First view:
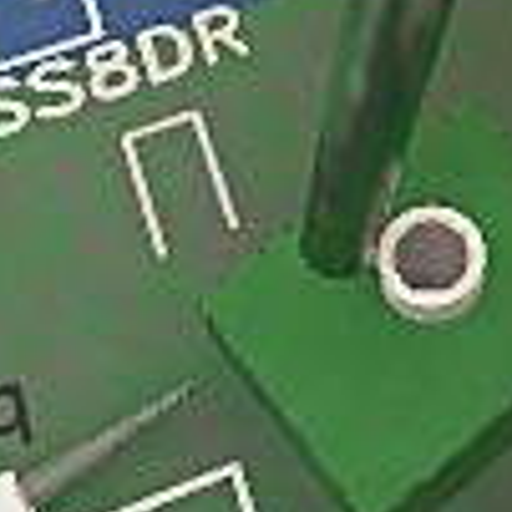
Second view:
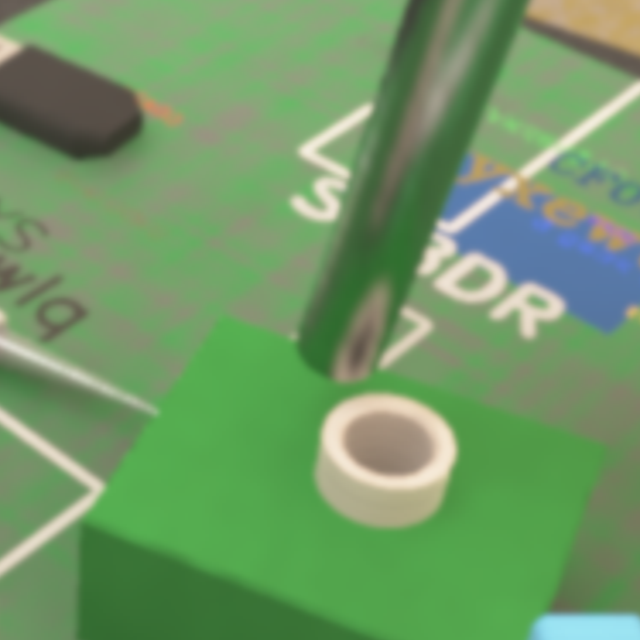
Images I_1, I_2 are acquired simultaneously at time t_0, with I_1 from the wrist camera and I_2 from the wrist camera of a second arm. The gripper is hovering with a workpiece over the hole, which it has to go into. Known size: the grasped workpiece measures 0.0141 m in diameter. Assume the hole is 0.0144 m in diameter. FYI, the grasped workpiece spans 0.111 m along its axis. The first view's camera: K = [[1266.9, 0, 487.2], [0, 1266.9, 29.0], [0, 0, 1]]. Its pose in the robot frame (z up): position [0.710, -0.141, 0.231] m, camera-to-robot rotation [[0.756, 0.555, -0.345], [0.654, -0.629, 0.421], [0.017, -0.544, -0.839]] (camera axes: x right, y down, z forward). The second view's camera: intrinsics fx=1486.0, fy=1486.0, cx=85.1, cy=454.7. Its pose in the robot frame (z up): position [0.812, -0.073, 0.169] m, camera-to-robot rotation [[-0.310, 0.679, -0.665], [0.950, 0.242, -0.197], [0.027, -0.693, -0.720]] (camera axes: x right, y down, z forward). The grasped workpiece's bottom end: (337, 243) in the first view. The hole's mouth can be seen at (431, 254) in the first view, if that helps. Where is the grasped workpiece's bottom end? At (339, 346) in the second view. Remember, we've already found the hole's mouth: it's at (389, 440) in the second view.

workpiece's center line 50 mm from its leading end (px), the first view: (369, 115)
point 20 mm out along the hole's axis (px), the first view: (428, 209)
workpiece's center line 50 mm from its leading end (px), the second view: (427, 109)
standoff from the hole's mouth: 0.0049 m
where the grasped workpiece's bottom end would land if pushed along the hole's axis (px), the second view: (334, 369)
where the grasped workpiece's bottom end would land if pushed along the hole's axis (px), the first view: (339, 253)

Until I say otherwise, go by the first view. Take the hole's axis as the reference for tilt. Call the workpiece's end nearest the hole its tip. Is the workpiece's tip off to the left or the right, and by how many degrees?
The left, 10°

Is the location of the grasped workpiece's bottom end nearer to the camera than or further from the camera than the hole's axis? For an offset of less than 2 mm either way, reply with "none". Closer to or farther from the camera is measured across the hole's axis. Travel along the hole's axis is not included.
further

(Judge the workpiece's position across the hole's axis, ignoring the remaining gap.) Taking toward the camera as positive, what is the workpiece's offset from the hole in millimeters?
-2.9 mm

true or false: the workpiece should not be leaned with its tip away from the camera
true

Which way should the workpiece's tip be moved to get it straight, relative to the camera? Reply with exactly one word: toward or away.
toward

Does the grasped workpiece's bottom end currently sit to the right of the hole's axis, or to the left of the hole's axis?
left

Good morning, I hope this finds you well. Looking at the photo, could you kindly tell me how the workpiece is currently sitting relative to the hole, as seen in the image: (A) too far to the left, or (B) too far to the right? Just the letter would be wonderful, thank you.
A

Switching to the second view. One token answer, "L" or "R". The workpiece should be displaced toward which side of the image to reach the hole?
R
